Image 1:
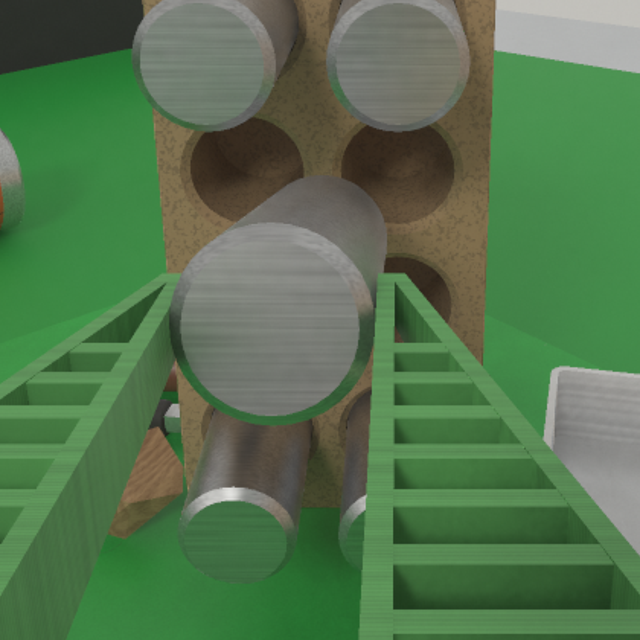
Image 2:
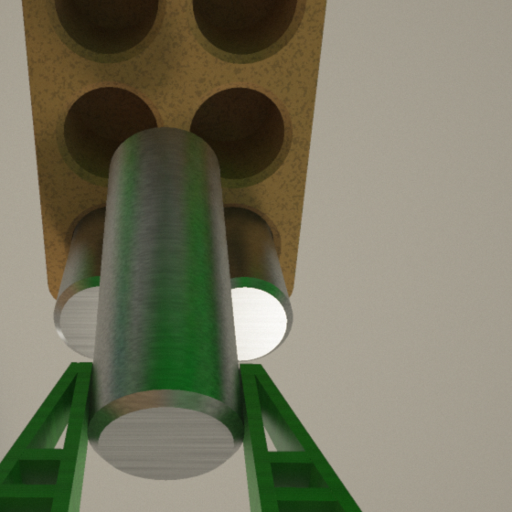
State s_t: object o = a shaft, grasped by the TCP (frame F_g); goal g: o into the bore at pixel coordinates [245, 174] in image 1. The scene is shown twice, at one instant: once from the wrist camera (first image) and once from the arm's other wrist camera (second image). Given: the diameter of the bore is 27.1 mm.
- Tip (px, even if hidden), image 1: (323, 238)
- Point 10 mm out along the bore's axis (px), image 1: (239, 188)
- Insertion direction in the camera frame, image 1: [0.00, -0.34, 0.94]
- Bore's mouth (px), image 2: (237, 137)
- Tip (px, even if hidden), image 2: (164, 169)
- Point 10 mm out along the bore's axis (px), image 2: (240, 149)
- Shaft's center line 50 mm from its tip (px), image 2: (165, 325)
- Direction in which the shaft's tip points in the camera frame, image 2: [0.00, -0.72, 0.70]
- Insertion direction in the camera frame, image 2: [0.02, -0.51, 0.86]
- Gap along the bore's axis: 31.8 mm
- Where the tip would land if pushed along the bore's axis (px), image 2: (165, 127)
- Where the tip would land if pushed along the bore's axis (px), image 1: (332, 185)
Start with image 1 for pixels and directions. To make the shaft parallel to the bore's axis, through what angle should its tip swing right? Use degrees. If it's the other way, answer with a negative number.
-5.2
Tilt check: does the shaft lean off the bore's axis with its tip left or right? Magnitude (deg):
Right, 5.2°
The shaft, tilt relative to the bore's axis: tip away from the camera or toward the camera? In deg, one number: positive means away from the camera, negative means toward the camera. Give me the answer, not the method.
13.9
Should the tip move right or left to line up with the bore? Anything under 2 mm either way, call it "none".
Left
